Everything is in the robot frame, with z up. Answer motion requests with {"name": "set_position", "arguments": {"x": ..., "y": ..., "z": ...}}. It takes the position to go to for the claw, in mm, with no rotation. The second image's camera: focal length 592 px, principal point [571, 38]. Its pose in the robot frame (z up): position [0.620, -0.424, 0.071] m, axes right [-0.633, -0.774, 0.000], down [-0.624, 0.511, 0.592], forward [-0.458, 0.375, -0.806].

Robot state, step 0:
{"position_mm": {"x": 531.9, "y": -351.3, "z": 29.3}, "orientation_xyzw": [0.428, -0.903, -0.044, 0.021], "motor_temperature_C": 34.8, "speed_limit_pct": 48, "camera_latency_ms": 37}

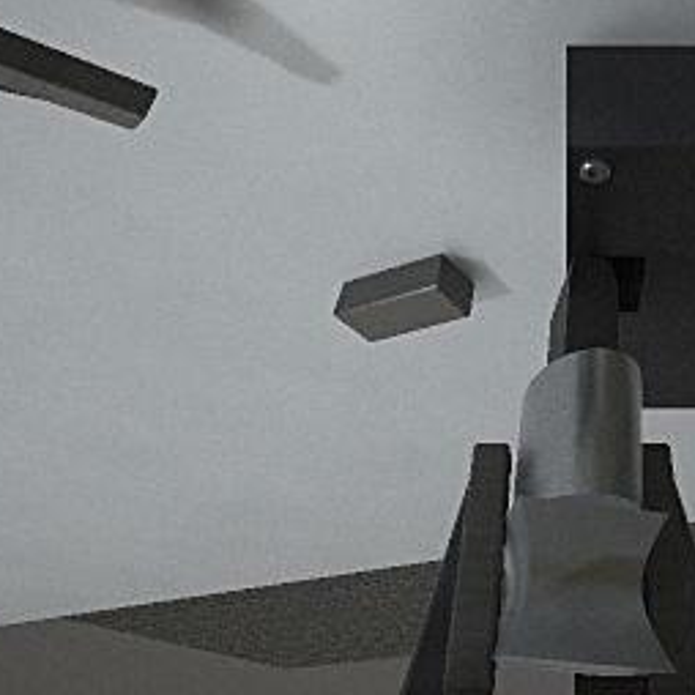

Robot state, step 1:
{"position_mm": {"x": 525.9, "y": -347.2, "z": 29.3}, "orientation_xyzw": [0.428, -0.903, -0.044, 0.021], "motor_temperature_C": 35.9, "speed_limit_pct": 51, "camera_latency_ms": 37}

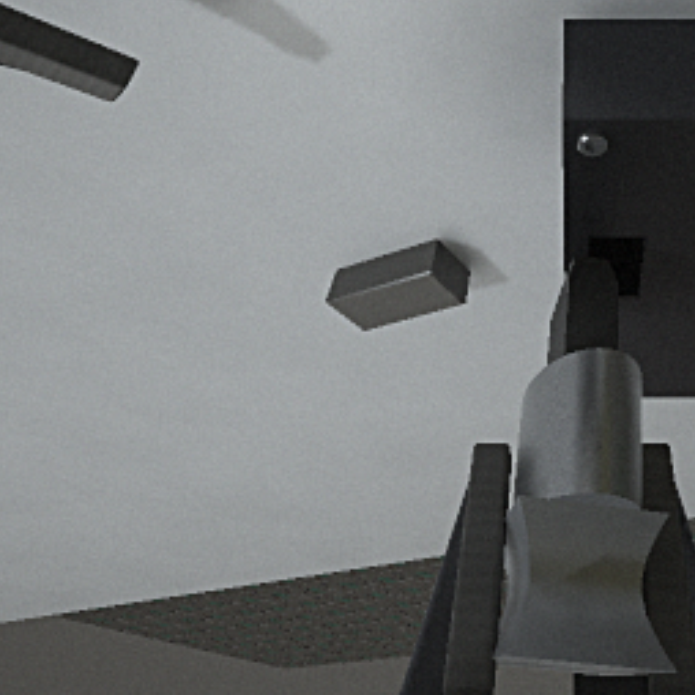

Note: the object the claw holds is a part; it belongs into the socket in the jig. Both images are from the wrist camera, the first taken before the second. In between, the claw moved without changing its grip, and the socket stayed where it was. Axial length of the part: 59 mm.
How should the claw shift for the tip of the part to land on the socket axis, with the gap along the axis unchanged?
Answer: {"name": "set_position", "arguments": {"x": 519.2, "y": -351.0, "z": 29.3}}
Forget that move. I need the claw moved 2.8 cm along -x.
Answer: {"name": "set_position", "arguments": {"x": 497.9, "y": -347.2, "z": 29.3}}
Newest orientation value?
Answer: [0.428, -0.903, -0.044, 0.021]
